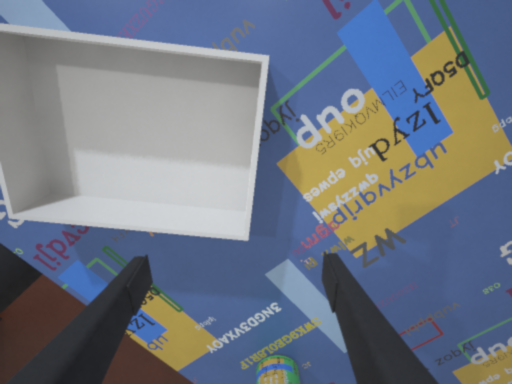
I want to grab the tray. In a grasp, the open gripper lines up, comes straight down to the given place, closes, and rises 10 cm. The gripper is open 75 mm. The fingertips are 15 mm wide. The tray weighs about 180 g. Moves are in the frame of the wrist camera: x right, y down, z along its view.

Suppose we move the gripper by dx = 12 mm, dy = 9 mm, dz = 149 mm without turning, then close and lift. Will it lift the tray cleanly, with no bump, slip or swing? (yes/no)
no

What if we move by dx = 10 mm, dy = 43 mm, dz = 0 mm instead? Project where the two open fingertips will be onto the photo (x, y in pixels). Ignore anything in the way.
(174, 366) and (346, 363)

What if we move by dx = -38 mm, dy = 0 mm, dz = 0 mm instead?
(63, 268) and (234, 265)

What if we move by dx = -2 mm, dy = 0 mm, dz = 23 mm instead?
(163, 256) and (308, 254)
